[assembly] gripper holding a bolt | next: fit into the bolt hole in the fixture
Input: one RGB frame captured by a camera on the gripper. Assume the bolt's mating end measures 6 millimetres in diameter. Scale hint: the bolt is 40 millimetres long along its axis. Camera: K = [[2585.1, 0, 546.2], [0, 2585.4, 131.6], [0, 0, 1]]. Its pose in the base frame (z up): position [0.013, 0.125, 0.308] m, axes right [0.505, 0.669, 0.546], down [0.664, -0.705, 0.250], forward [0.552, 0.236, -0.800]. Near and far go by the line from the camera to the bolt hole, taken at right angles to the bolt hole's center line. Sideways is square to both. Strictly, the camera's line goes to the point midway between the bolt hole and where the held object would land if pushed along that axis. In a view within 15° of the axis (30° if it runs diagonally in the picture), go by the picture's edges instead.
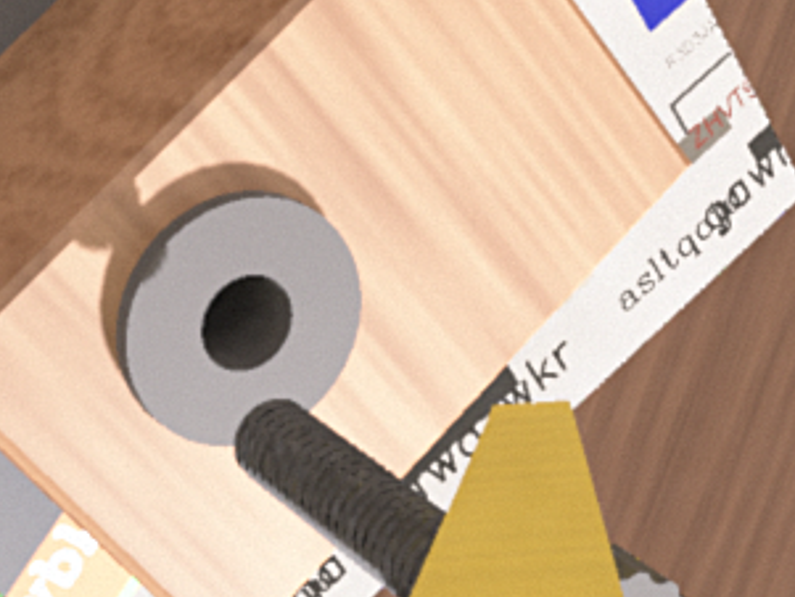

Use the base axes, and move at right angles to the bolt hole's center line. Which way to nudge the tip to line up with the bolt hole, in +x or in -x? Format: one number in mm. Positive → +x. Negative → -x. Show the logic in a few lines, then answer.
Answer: Move down in the image ≈ -5.4 mm, along [0.17, -0.99, 0.00]
Move away from the camera ≈ -1.4 mm, along [0.99, 0.17, 0.00]
x: -5.4 × 0.17 + -1.4 × 0.99 = -2.3 mm
Answer: -2.3

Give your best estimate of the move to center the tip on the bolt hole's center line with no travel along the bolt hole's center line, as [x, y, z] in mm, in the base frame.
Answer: [-2.2, 5.1, 0.0]

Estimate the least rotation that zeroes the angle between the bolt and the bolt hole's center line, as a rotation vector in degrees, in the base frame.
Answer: [0, -1, 0]

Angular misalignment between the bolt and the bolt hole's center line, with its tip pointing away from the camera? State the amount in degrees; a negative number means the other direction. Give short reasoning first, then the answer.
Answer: Tip at [270, 437]
10 mm back along its center line: [342, 493]
If it were straight, that would be at [342, 491]
The difference has a component of 1.3 px away from the camera
At about 12.43 px/mm, that's 1.3 / 12.43 = 0.1 mm
Its rear end leans asin(0.1 / 10) = 1° that way, so its tip points towards the camera
Answer: -1

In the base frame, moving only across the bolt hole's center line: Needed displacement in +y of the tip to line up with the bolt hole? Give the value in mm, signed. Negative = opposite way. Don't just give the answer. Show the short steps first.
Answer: Move down in the image ≈ -5.4 mm, along [0.17, -0.99, 0.00]
Move away from the camera ≈ -1.4 mm, along [0.99, 0.17, 0.00]
y: -5.4 × -0.99 + -1.4 × 0.17 = 5.1 mm
Answer: 5.1
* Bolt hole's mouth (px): [247, 323]
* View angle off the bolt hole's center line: 33°
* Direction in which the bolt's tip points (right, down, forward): [-0.55, -0.26, 0.79]

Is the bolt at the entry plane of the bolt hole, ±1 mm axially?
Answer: No
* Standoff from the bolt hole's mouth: 8.5 mm
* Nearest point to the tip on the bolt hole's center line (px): [304, 362]
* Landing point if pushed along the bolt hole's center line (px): [214, 396]
